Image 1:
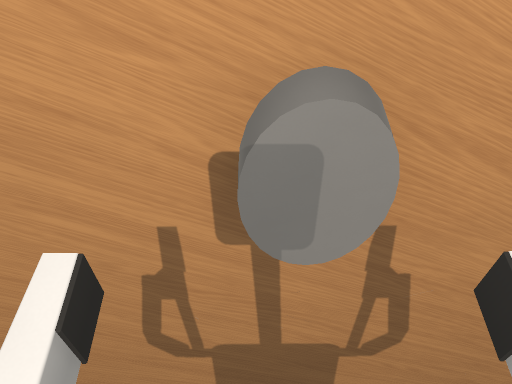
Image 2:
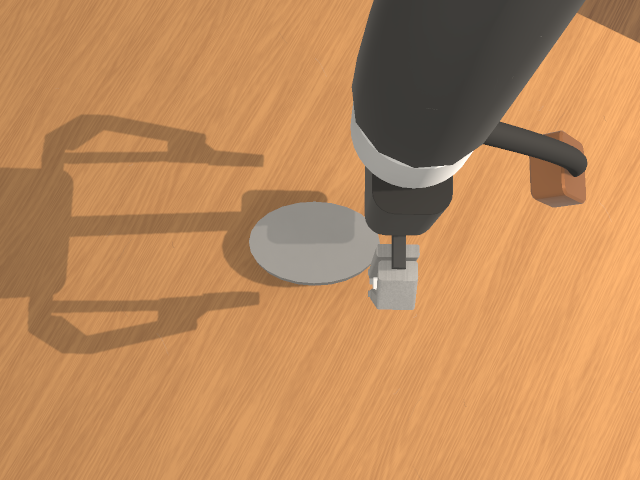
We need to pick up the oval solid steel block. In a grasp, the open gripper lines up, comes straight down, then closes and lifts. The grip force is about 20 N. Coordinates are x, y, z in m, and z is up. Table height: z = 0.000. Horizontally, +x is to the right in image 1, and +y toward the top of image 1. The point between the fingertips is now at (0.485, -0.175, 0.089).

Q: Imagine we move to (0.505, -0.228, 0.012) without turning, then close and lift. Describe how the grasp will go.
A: It's held firmly, and lifts cleanly.

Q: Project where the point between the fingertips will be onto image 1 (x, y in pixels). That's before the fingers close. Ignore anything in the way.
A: (315, 185)

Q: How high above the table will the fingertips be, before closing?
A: 0.012 m

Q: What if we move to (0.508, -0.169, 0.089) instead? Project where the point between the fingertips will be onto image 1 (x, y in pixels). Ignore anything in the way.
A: (383, 257)

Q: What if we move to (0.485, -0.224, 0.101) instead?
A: (284, 380)

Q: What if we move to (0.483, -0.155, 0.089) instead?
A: (285, 227)
